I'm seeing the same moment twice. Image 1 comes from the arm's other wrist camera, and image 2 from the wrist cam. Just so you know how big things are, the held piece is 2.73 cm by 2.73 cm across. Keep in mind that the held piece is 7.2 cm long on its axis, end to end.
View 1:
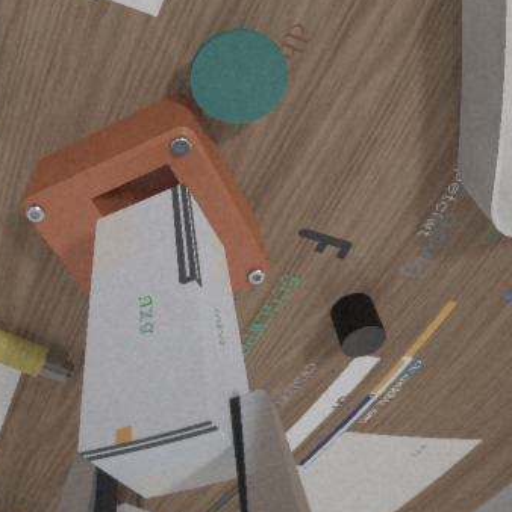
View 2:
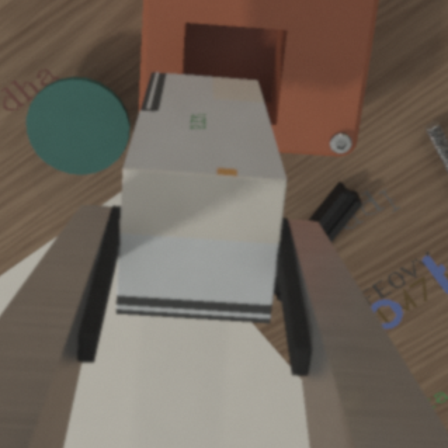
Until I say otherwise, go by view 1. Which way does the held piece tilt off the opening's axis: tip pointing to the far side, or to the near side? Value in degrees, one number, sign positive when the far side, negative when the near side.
-4
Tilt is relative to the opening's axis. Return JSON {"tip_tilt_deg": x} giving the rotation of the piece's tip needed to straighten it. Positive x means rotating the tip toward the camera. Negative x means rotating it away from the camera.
{"tip_tilt_deg": -4}
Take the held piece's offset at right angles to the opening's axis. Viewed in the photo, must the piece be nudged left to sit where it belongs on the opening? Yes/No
Yes
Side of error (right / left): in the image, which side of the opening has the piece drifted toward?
Right
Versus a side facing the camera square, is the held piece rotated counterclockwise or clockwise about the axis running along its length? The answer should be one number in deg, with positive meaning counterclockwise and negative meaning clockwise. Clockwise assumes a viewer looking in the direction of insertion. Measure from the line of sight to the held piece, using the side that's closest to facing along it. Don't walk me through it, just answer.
25
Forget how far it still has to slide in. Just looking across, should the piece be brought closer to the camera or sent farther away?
farther away
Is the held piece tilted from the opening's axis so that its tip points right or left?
left
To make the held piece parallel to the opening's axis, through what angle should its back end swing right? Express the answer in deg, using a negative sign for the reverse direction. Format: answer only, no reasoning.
-2
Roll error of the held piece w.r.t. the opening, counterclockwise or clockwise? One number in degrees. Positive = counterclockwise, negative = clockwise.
-1
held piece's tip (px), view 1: (162, 234)
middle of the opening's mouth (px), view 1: (149, 214)
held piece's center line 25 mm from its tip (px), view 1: (165, 297)
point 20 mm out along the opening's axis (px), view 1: (148, 251)
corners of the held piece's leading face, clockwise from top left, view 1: (96, 219), (183, 182), (223, 246), (142, 278)
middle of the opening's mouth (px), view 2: (232, 75)
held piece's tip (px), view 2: (200, 126)
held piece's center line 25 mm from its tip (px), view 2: (200, 158)
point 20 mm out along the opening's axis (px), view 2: (233, 97)
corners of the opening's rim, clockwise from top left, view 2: (185, 22), (287, 30), (276, 125), (179, 118)
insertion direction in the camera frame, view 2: [-0.02, -0.36, 0.93]
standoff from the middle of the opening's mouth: 25 mm
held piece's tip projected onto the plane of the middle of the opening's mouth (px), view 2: (202, 96)
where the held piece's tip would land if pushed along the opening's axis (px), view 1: (161, 188)
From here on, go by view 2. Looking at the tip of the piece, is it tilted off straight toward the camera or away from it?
Away
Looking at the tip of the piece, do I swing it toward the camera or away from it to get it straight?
Toward
